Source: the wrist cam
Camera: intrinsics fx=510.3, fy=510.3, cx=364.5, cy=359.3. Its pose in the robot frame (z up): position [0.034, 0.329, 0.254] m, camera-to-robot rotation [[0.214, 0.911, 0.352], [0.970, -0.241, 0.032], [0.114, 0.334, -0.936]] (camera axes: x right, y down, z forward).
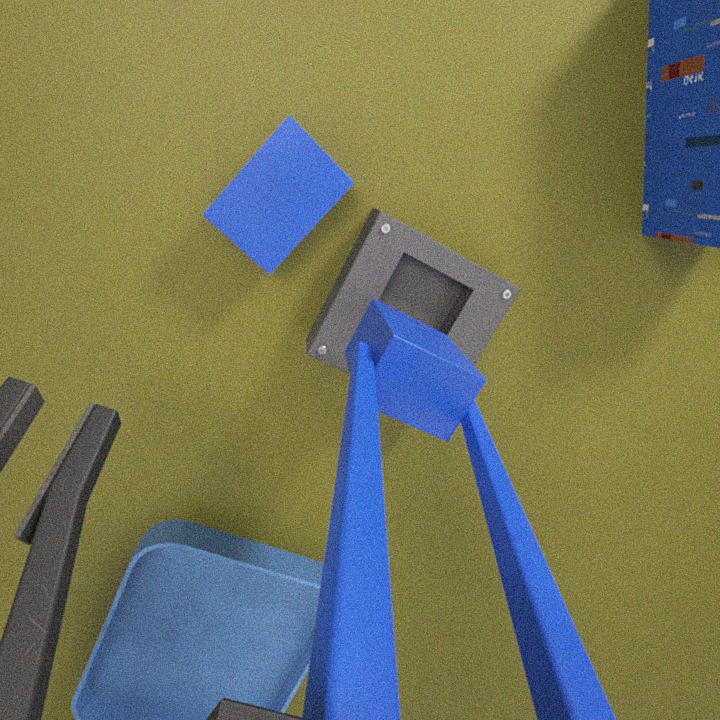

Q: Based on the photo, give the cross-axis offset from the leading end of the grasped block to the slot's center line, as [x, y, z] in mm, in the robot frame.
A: [-11.3, 19.8, 0.0]
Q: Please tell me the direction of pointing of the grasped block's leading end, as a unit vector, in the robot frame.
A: [0.00, 0.00, -1.00]
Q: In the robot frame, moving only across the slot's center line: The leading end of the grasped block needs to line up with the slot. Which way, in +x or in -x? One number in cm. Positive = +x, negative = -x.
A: -1.13
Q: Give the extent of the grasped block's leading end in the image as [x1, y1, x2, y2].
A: [344, 297, 445, 384]
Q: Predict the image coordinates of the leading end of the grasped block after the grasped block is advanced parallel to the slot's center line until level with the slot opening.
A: (388, 330)
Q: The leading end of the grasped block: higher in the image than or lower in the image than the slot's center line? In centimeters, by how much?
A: 1.53 cm lower
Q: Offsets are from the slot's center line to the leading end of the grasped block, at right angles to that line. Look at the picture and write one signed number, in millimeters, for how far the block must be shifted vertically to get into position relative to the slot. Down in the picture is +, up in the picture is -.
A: -15.3 mm
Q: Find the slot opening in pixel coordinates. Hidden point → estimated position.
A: (424, 297)
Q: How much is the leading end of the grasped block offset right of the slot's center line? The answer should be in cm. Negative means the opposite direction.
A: -1.69
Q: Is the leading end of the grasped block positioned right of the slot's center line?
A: No
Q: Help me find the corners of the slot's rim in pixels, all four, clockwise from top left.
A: (403, 251), (474, 289), (444, 340), (374, 306)
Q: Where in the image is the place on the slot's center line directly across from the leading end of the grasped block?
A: (434, 307)
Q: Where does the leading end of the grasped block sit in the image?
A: (395, 342)
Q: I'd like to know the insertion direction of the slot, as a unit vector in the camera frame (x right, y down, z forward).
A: [-0.11, -0.33, 0.94]
